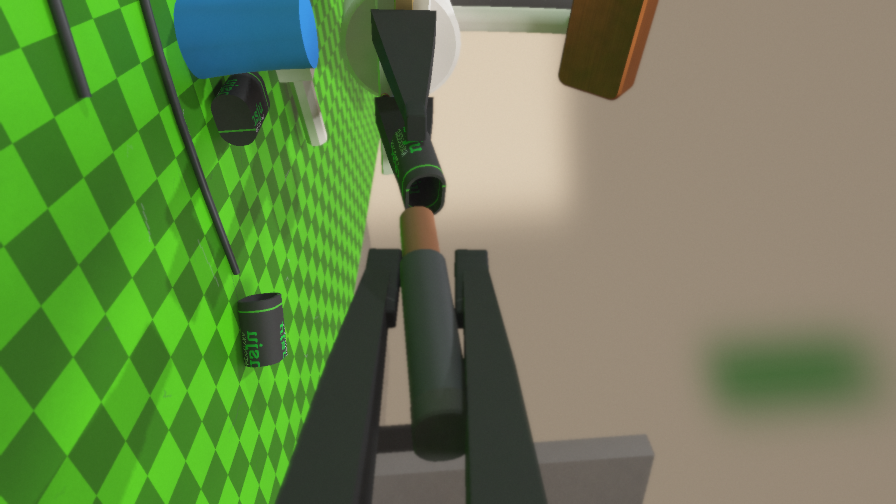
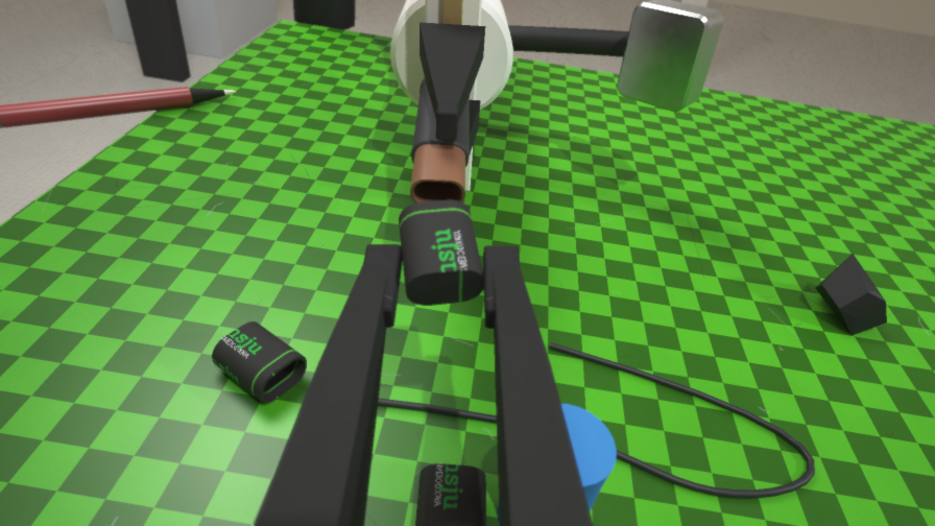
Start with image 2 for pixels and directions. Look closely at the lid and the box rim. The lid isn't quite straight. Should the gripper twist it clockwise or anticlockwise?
clockwise
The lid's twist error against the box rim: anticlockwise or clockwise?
The twist error is anticlockwise.
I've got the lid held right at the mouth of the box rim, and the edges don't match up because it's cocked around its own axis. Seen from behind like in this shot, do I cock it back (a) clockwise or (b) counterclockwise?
a
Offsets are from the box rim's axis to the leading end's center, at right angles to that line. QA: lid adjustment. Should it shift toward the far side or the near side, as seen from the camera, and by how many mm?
Far side, 4 mm
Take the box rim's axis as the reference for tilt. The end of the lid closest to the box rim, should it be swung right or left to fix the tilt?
It should be swung right.
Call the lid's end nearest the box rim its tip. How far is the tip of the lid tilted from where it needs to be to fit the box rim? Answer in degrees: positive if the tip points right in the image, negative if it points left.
-9.3°
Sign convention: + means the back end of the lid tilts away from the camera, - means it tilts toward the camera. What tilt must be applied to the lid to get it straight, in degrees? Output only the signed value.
-6.9
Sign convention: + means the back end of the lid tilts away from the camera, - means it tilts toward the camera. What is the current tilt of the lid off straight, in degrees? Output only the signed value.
+6.9
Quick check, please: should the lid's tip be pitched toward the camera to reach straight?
No
